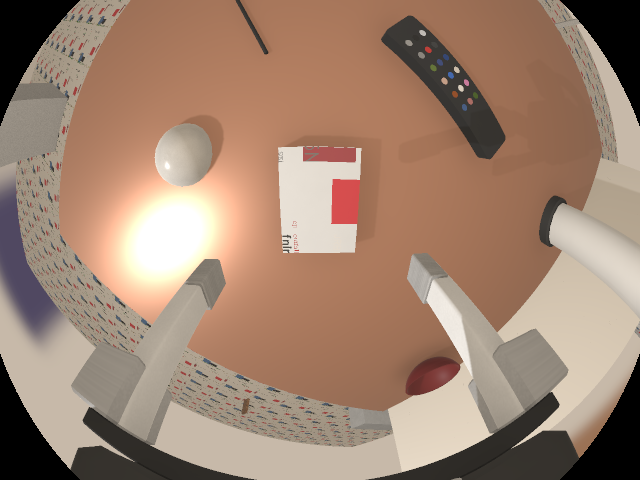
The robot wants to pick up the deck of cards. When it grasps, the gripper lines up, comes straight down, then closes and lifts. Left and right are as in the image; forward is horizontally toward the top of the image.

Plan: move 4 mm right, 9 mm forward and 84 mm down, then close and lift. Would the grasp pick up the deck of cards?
No.

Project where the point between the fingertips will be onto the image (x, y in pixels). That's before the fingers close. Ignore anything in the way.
(319, 206)

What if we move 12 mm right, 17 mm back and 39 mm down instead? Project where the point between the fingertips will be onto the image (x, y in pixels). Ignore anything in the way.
(332, 261)

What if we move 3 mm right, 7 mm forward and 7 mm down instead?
(321, 252)

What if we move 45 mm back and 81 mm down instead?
(315, 266)

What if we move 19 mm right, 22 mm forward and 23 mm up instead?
(374, 250)

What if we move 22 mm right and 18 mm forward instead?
(365, 235)

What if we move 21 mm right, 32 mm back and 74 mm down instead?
(339, 256)

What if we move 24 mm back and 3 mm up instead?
(316, 313)

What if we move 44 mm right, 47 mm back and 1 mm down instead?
(386, 331)
